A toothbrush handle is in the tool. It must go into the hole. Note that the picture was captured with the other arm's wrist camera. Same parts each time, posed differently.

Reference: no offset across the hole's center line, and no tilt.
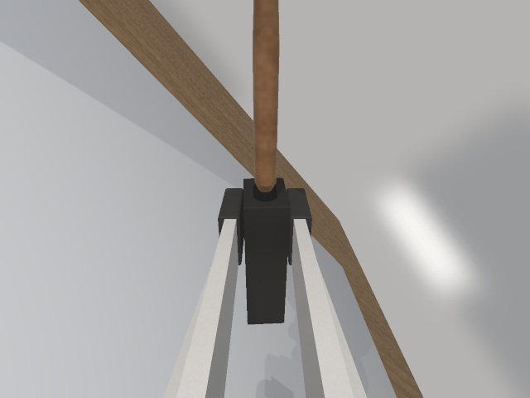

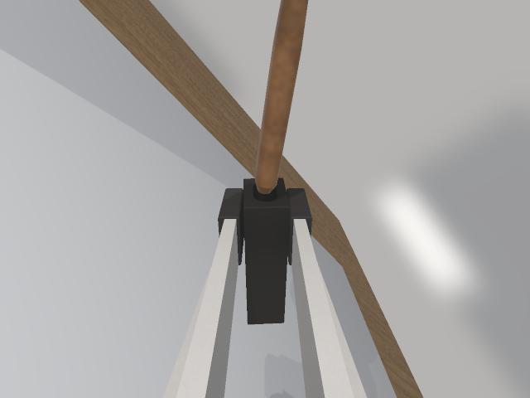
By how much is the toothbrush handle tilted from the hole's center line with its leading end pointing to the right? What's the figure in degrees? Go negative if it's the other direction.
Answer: -8

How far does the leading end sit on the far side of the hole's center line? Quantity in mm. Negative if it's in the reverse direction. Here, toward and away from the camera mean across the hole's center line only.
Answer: -2.7

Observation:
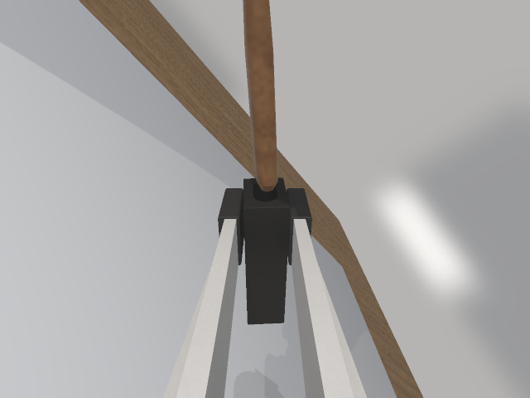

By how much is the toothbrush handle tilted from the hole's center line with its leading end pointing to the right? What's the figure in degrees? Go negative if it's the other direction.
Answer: 3

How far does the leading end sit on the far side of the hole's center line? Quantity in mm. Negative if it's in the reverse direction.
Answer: 2.4

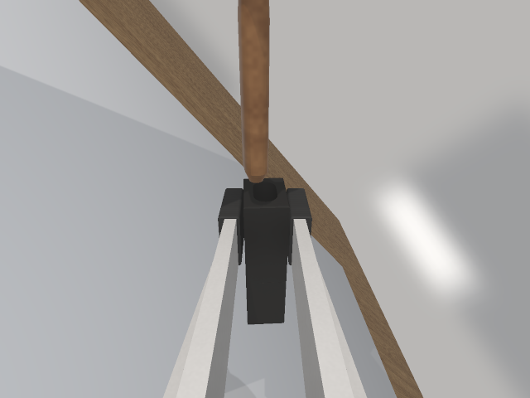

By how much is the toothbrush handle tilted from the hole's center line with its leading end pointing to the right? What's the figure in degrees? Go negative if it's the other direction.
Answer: 0

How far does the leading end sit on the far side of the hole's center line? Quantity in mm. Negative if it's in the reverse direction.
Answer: -6.3

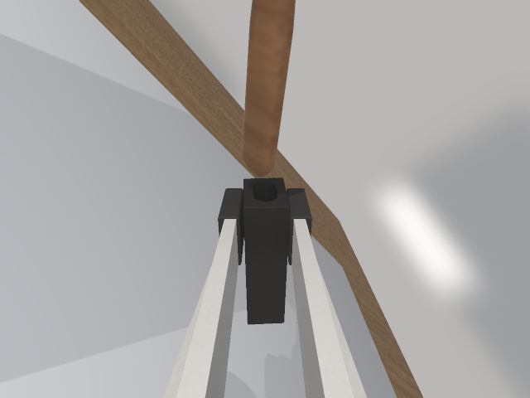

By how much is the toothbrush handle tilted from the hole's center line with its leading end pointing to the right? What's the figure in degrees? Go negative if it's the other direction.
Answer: -5

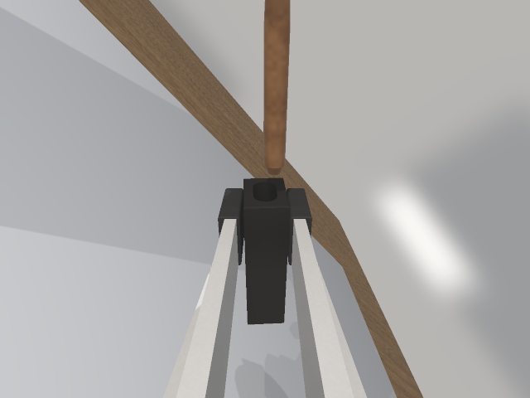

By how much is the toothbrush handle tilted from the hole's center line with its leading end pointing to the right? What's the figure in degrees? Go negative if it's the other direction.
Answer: 0

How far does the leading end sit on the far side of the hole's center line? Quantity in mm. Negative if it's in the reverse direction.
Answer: 4.1

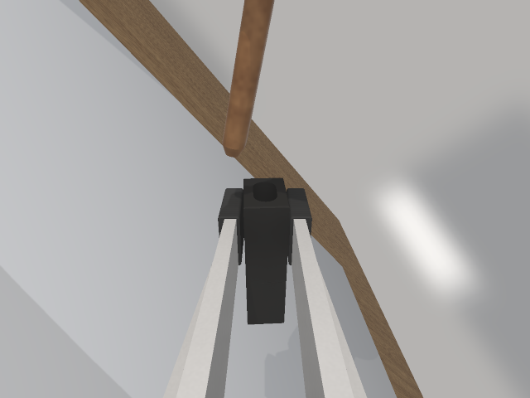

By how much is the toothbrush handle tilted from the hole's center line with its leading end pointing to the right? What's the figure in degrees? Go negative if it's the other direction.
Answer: -12

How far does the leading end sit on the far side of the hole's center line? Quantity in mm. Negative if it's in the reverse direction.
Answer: -0.3

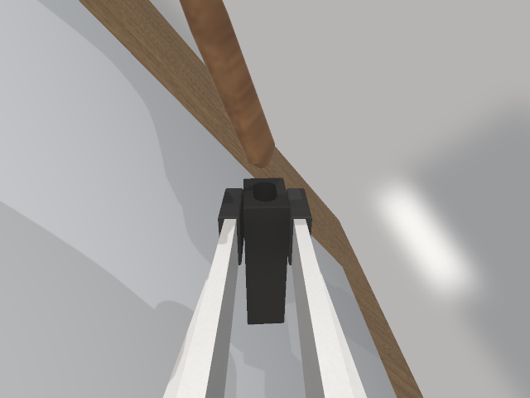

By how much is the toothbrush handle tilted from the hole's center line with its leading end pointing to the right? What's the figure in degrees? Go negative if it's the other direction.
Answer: 19

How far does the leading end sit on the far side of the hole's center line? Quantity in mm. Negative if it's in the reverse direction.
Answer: 2.3
